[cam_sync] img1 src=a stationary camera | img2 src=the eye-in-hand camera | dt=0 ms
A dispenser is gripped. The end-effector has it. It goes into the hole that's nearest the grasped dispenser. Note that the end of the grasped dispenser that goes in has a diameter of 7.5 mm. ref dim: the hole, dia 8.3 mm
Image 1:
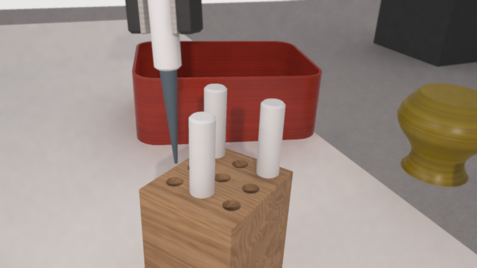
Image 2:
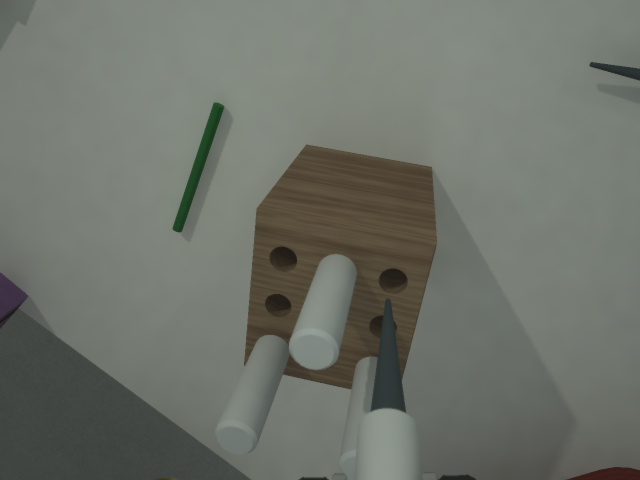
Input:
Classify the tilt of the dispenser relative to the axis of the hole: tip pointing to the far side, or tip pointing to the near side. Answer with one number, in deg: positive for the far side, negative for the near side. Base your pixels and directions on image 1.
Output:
-2
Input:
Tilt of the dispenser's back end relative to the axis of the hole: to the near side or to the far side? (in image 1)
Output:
far side
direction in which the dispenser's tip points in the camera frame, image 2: [0.10, -0.42, 0.90]
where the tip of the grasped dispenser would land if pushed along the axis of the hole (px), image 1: (176, 181)
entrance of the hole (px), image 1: (174, 181)
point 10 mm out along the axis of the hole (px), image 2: (391, 299)
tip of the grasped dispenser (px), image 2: (388, 300)
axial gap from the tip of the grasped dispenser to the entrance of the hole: 10 mm
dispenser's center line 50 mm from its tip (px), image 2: (388, 446)
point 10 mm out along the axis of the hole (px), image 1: (174, 163)
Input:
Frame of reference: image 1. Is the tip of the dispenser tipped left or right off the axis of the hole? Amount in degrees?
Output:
right, 3°
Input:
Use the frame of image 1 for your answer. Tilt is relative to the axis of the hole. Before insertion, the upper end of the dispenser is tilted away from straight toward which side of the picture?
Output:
Left
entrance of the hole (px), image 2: (393, 281)
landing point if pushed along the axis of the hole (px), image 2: (390, 281)
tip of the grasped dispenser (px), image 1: (176, 163)
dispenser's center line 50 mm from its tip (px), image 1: (167, 57)
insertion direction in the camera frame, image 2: [0.16, -0.42, 0.89]
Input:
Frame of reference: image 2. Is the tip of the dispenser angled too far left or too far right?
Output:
Too far left
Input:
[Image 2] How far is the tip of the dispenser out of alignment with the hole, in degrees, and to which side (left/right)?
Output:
3 degrees, left
